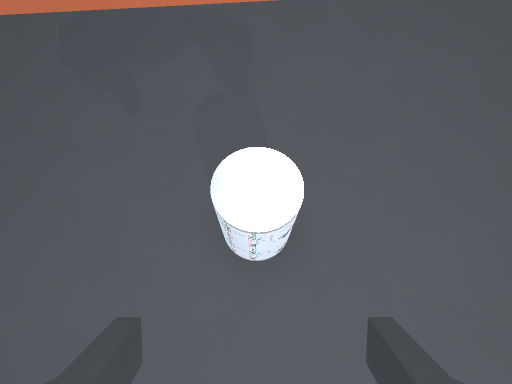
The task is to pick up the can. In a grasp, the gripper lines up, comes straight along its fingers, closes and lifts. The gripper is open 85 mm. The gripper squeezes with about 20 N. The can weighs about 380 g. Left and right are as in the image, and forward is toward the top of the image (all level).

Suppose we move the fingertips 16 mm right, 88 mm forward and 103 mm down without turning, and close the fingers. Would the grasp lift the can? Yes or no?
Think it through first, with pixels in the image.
Open fingertips: (221, 213) and (326, 213)
Their height above the table: 95 mm
Way in: a finger hits the can at (218, 213).
Answer: No
